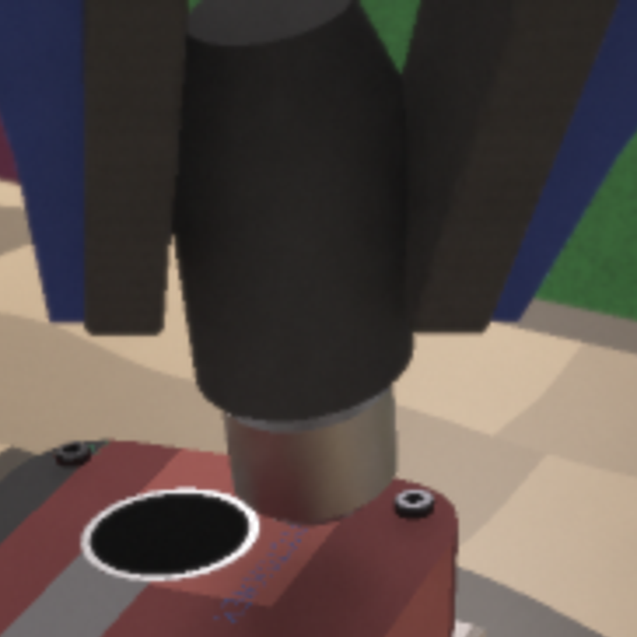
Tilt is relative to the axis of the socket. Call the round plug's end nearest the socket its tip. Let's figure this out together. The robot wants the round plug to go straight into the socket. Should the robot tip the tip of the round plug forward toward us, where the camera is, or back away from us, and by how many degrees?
Forward toward us, 7 degrees.

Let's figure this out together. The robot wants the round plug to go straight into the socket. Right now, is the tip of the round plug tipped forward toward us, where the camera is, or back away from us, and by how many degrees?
Back away from us, 7 degrees.

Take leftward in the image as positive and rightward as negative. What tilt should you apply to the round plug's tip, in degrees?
4°

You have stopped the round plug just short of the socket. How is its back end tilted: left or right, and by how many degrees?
Left, 4°

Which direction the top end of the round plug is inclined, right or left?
It is inclined to the left.

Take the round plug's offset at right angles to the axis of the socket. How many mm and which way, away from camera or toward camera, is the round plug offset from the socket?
3.2 mm toward the camera.

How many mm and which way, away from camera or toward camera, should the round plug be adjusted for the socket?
3.2 mm away from the camera.

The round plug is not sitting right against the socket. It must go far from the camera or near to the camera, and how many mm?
Far from the camera, by 3.2 mm.

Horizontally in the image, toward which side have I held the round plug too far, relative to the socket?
The right.

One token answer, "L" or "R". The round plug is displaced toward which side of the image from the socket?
R
